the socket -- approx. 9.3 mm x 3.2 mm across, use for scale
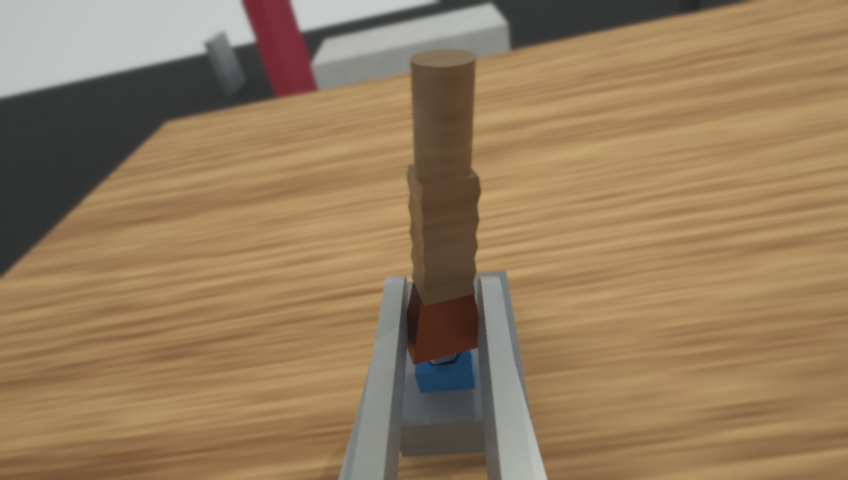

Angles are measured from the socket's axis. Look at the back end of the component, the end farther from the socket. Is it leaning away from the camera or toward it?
Toward it

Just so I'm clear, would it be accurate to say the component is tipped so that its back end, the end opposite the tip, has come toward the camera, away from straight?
Yes

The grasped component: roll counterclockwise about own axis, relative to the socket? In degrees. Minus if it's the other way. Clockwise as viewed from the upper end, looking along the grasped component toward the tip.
19

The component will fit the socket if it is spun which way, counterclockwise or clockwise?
clockwise

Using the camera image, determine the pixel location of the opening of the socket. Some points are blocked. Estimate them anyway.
(443, 359)

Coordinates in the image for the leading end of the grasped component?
(442, 357)

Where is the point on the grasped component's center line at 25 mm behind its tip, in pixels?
(442, 280)

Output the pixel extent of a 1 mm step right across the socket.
4.1

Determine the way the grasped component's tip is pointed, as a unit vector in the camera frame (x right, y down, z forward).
[0.03, 0.80, 0.60]

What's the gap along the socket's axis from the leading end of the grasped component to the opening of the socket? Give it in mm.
0.7 mm

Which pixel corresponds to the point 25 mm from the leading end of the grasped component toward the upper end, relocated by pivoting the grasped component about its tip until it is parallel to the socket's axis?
(423, 281)

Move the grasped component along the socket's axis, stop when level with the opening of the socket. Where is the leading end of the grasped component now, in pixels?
(443, 359)
